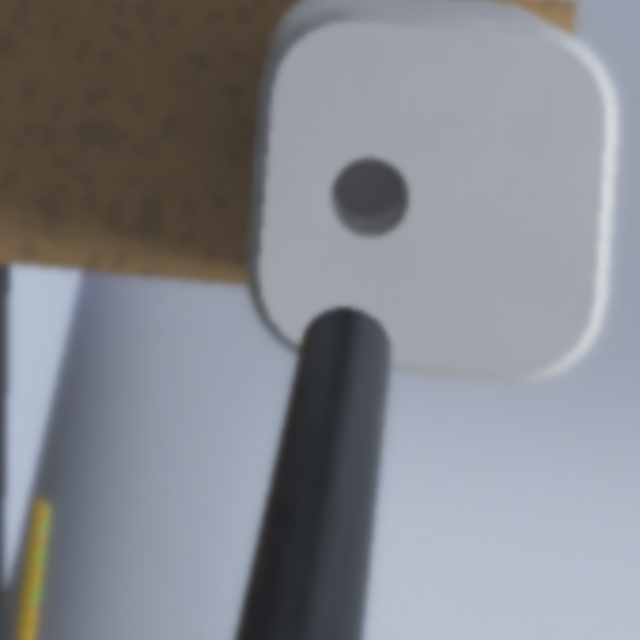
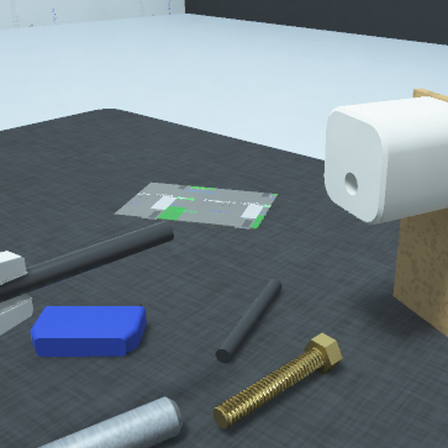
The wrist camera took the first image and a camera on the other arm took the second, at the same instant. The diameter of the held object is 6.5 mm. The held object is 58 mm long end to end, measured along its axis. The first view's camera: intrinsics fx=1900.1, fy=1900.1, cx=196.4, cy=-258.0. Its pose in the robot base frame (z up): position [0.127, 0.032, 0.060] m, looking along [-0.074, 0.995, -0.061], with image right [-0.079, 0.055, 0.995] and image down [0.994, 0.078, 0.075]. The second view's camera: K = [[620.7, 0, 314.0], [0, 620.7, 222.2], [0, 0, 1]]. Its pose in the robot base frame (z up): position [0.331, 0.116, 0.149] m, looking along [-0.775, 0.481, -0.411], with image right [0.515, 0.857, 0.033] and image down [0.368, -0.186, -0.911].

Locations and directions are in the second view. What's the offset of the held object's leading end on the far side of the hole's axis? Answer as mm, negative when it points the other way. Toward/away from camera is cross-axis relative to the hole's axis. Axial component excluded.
+1
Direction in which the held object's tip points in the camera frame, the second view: [0.76, -0.31, 0.57]
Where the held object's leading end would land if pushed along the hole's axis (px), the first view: [331, 196]
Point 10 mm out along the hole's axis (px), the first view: [373, 213]
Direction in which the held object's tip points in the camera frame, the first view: [0.14, -0.08, 0.99]
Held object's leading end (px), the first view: [346, 352]
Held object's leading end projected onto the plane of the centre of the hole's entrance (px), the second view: [350, 194]
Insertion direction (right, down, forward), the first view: [0.06, 0.08, 1.00]
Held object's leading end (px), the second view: [168, 230]
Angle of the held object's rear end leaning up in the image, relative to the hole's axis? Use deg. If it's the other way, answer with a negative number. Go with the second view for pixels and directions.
-8
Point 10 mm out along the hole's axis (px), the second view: [327, 188]
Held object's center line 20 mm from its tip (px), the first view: [324, 483]
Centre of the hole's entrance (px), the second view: [351, 183]
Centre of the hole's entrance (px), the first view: [370, 197]
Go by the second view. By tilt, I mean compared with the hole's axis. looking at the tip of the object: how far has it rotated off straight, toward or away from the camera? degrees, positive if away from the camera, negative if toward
+7°
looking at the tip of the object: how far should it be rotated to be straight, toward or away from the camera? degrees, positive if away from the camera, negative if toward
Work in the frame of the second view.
-7°
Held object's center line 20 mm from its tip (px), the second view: [107, 252]
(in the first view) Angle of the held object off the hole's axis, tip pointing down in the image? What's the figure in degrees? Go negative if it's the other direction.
-9
